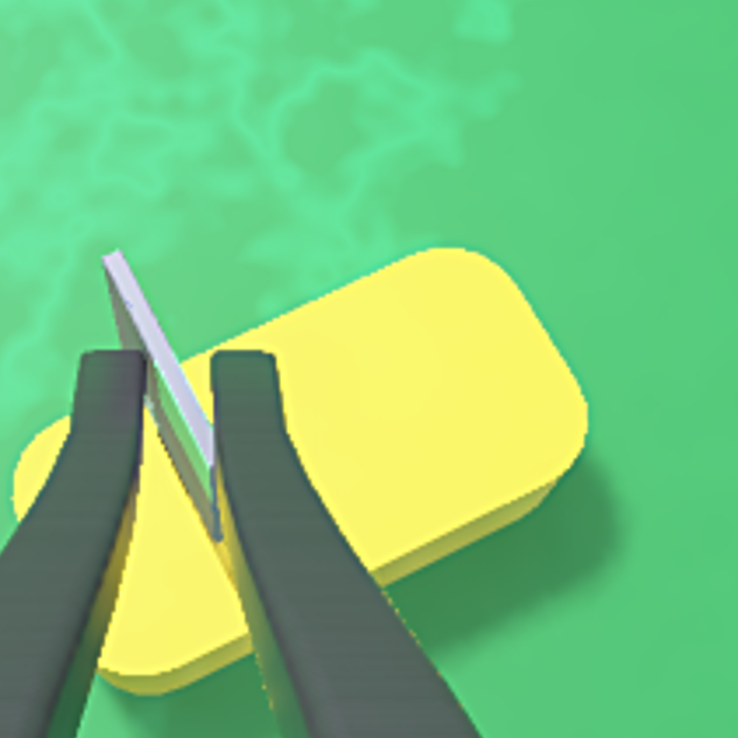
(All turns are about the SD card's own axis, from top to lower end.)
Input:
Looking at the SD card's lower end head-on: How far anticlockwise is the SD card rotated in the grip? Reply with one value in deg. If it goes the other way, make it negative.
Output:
-26
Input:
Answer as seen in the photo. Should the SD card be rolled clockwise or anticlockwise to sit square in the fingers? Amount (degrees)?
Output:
26 deg clockwise
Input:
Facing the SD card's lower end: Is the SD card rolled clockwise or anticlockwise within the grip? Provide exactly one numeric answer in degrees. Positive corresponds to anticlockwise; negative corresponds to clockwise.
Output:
-26
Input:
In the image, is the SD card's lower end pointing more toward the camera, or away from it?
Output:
away
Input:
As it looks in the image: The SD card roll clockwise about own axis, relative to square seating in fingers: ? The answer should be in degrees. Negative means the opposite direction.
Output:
-26
